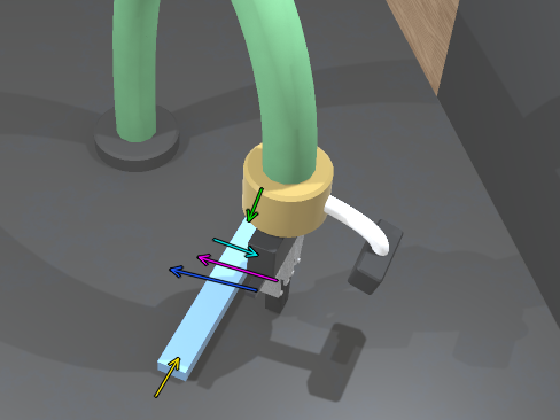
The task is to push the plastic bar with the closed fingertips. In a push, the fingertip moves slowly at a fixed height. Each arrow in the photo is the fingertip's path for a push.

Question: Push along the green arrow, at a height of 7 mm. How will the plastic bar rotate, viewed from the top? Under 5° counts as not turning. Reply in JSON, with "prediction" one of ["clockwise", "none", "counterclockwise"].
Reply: {"prediction": "none"}
